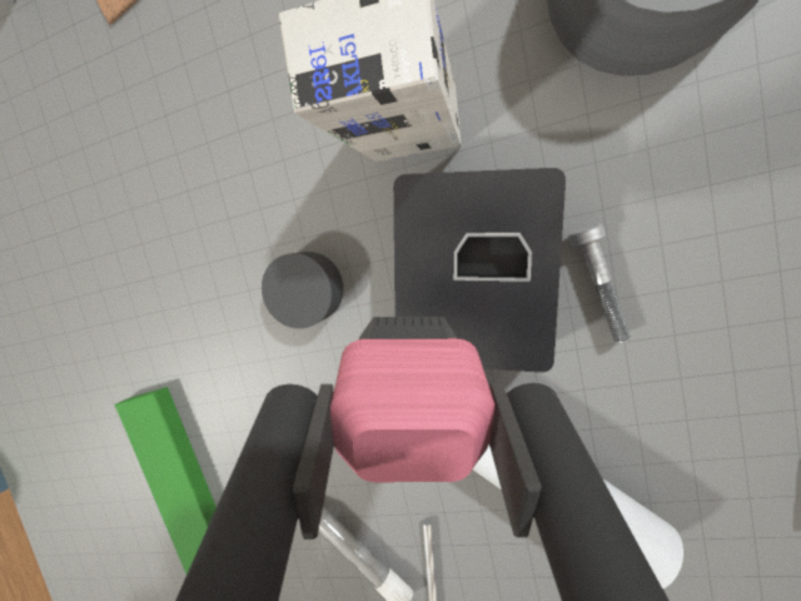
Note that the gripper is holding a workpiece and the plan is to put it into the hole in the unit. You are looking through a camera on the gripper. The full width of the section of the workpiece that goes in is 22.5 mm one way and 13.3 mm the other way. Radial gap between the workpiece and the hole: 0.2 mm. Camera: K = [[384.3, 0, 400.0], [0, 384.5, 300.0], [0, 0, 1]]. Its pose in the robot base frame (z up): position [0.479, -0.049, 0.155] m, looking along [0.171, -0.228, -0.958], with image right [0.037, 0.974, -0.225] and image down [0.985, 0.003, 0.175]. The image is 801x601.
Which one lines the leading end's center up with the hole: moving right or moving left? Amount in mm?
Right, 18.4 mm

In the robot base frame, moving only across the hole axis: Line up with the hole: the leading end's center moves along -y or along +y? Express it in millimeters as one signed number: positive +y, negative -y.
19.0

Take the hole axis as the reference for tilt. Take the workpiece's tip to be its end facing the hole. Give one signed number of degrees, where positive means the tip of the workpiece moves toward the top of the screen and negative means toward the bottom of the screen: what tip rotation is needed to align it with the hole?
-17.0

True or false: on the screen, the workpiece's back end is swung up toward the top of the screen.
False

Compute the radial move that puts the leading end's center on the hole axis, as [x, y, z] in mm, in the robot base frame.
[-15.9, 19.0, 0.0]

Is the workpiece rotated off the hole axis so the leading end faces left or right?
Left

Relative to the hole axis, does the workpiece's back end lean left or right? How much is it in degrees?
Right, 13.0°

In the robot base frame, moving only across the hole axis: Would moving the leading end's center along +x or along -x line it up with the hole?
-x

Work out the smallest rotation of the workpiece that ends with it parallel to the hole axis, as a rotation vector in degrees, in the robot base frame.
[13, -18, 0]

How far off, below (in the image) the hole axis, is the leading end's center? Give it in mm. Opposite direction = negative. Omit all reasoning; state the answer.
16.6
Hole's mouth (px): (491, 257)
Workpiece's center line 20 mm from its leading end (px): (410, 400)
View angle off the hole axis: 3.8°
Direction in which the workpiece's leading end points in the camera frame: [-0.01, -0.46, 0.89]

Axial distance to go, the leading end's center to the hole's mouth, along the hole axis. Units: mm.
Hard to tell when looking along the axis: roughly 37 to 51 mm. A side view would help.
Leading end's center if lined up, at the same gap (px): (492, 271)
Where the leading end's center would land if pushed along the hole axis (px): (435, 304)
